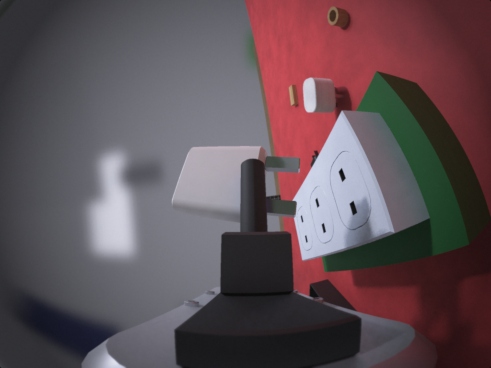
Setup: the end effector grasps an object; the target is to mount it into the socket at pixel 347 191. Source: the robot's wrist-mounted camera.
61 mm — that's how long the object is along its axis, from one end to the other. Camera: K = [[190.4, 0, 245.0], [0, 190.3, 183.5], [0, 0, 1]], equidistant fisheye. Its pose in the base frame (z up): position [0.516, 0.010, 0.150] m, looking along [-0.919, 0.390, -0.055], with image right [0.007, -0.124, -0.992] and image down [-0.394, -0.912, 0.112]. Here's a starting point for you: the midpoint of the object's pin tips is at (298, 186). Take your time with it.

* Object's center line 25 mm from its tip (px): (245, 182)
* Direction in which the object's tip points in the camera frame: [0.95, 0.06, -0.31]
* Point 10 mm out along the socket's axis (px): (333, 193)
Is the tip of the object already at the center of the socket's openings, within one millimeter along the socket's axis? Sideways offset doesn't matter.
No
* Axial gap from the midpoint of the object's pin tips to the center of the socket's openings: 37.7 mm
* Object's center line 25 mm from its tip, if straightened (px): (243, 192)
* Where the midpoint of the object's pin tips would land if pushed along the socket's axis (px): (363, 177)
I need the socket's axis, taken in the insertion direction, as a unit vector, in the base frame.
[0.00, 0.00, -1.00]
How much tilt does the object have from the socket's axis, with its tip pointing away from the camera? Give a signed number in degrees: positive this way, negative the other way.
-20
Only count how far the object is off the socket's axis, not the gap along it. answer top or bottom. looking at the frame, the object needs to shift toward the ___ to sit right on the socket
bottom
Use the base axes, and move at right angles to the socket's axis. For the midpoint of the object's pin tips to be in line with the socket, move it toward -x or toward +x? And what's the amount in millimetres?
18.7 mm -x
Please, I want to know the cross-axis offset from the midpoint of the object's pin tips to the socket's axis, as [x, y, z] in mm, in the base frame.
[-18.7, -0.1, 0.0]
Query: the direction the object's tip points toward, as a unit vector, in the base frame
[0.26, -0.29, -0.92]
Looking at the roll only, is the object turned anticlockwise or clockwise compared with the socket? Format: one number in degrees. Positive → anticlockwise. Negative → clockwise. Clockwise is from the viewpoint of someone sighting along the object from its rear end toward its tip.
-1
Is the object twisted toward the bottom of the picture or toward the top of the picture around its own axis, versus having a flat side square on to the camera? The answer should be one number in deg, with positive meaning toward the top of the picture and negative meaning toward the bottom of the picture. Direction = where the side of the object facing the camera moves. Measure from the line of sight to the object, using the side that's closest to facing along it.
25
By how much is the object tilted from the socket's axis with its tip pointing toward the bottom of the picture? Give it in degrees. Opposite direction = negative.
11
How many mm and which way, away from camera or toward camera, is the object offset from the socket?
17.7 mm toward the camera.
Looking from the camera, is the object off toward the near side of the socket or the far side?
Near side
